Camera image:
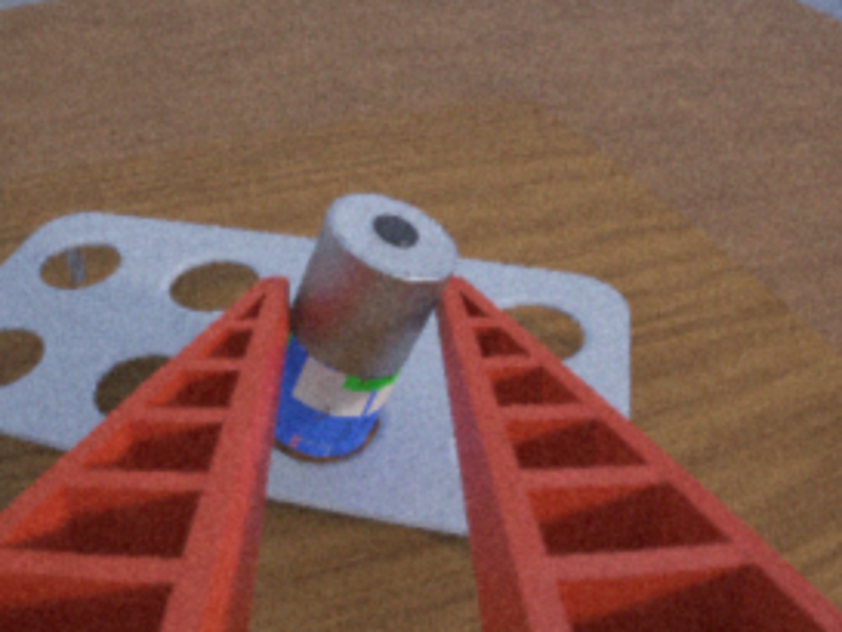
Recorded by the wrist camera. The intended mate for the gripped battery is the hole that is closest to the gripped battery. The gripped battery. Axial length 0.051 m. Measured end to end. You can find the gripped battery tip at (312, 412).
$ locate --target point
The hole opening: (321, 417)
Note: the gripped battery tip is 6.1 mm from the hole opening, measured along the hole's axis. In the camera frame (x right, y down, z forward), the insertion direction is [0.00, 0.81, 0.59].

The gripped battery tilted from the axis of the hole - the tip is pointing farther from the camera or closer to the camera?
farther

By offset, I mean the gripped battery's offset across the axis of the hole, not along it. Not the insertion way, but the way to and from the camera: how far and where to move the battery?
4.3 mm farther from the camera

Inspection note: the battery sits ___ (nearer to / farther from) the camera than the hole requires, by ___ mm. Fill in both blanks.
Nearer to, 4.3 mm

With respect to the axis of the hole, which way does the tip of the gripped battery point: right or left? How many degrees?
left, 20 degrees

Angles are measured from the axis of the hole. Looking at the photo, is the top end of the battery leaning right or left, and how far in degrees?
Right, 20°

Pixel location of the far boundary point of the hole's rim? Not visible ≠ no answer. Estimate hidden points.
(318, 379)

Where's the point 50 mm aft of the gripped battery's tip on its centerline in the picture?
(394, 233)

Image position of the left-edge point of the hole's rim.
(263, 420)

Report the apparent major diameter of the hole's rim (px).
116 px

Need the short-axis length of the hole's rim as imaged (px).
80 px

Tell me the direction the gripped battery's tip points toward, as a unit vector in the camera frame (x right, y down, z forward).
[-0.34, 0.74, 0.58]

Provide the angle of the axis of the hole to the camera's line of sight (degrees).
46 degrees

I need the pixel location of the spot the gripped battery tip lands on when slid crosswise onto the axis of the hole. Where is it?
(319, 398)

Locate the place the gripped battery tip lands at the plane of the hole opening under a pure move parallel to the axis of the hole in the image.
(314, 431)
